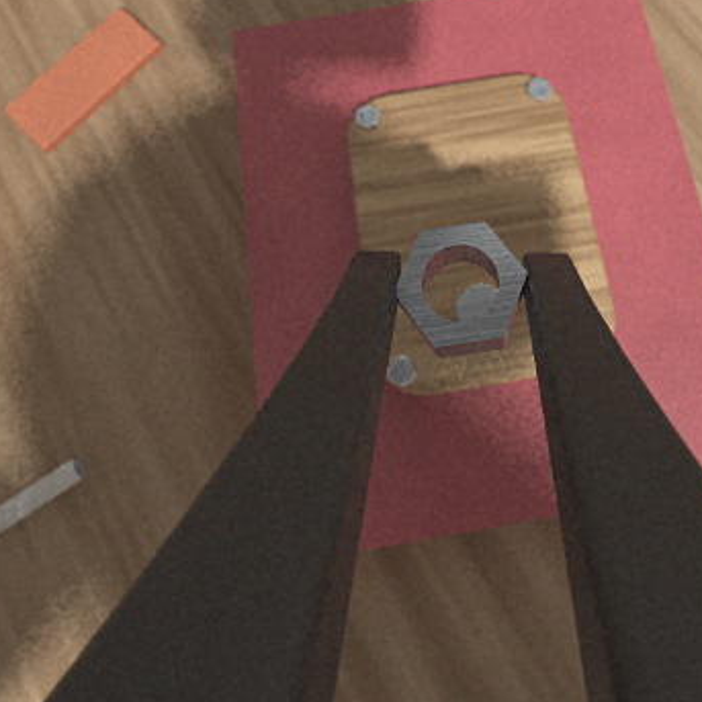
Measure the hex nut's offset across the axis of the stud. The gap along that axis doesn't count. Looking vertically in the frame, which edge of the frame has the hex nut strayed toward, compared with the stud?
The bottom edge
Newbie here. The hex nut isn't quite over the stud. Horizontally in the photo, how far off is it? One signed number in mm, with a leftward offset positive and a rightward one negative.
+4 mm
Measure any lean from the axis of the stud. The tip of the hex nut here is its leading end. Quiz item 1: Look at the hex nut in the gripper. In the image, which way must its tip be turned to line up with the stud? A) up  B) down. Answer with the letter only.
A
